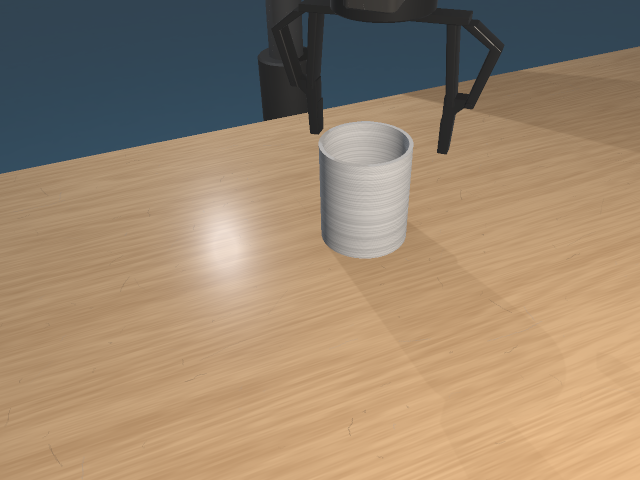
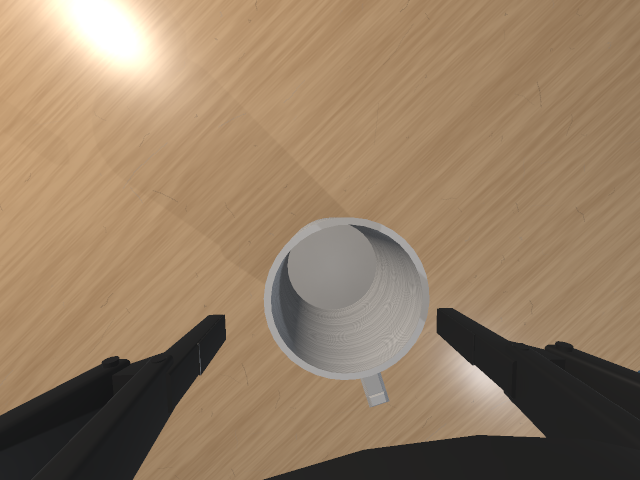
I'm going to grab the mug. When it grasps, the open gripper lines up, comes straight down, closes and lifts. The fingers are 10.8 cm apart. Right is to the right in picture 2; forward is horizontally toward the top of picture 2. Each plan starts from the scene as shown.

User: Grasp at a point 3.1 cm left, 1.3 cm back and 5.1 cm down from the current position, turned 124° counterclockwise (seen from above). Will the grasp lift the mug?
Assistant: No

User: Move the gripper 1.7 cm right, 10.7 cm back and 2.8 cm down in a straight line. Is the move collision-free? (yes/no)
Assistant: yes

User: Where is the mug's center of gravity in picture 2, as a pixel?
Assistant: [339, 284]

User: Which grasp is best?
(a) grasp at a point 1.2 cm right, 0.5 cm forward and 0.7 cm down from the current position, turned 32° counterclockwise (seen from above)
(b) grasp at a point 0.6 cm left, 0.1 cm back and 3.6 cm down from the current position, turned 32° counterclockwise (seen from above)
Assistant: (a)

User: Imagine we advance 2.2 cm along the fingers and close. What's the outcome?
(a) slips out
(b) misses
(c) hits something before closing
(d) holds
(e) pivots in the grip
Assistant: d

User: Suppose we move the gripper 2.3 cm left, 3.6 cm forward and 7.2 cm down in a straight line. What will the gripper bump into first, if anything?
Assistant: The mug

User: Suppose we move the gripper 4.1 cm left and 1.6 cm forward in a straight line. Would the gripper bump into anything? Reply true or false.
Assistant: true

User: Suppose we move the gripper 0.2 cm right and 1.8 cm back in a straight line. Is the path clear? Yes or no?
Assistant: Yes

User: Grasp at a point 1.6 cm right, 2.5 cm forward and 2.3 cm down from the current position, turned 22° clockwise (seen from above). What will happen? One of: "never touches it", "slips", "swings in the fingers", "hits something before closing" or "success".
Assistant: success

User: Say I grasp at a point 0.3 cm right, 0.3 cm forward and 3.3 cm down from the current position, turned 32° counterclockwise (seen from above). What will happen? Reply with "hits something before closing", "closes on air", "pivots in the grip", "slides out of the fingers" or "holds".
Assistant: holds

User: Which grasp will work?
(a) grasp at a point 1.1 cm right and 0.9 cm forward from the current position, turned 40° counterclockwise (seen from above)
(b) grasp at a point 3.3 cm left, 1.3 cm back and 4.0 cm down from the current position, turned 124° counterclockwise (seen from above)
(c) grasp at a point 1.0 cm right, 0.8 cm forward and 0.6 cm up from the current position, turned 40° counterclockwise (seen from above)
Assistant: (a)

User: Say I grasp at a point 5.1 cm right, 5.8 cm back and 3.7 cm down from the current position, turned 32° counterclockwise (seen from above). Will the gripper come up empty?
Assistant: Yes

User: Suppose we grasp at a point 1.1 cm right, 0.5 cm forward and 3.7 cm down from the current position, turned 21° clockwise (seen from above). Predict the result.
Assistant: It's held firmly, and lifts cleanly.

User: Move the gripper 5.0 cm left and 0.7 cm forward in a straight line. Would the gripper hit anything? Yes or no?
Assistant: Yes
